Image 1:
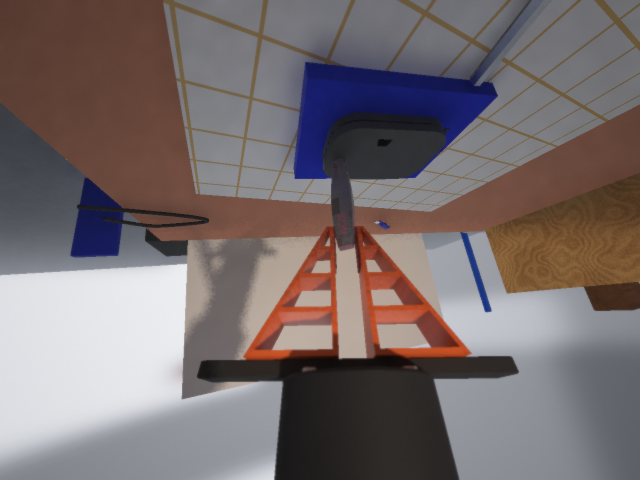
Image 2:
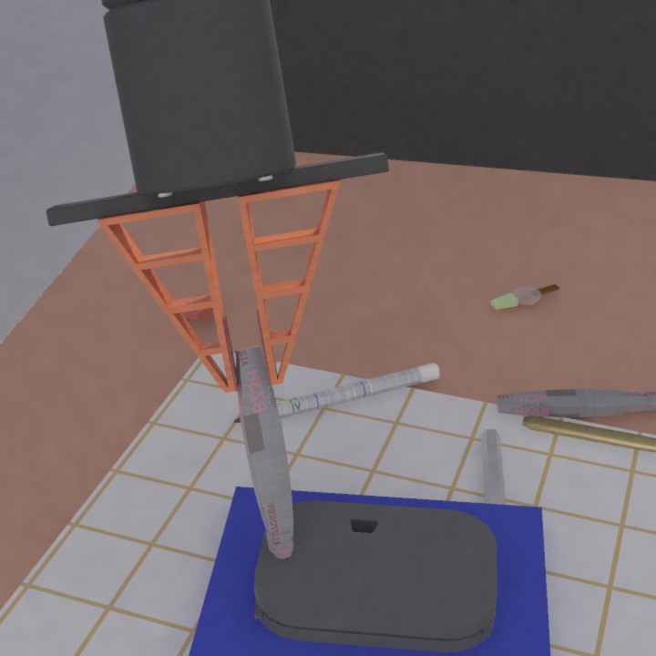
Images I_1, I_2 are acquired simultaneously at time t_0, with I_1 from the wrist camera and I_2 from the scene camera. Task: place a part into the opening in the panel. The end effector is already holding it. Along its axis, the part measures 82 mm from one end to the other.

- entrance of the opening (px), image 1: (383, 142)
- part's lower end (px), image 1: (339, 160)
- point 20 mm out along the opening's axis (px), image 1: (389, 167)
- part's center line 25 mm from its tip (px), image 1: (340, 181)
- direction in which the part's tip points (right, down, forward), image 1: [-0.01, -0.79, 0.61]
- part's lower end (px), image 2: (284, 556)
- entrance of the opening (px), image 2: (363, 526)
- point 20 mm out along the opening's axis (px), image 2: (363, 487)
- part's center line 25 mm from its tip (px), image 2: (273, 494)
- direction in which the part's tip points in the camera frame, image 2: [0.16, 0.96, 0.21]
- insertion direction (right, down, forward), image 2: [0.02, 0.83, 0.55]
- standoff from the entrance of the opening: 0.8 mm
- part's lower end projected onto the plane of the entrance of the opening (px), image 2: (284, 557)
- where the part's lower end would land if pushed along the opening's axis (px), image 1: (339, 159)

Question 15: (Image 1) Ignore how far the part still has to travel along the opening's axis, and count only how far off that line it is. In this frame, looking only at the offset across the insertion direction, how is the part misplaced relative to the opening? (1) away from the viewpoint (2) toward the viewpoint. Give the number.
1

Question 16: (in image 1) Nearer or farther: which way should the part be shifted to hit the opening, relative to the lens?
Nearer

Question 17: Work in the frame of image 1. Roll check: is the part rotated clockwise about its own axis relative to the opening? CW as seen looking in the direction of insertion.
no

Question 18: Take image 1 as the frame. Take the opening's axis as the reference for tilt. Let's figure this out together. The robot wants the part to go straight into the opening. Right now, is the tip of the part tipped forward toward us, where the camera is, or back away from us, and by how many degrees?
Back away from us, 22 degrees.

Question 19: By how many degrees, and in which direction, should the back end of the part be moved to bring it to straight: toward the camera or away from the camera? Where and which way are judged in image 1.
22°, away from the camera

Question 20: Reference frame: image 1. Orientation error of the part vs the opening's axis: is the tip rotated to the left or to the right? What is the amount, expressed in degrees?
1° right

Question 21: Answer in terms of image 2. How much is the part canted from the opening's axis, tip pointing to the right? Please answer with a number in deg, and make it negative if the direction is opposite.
8

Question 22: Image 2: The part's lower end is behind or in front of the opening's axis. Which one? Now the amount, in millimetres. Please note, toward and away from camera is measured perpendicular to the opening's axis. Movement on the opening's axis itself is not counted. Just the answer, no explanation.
15.9 mm in front

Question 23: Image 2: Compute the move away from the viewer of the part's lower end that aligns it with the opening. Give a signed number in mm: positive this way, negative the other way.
15.9
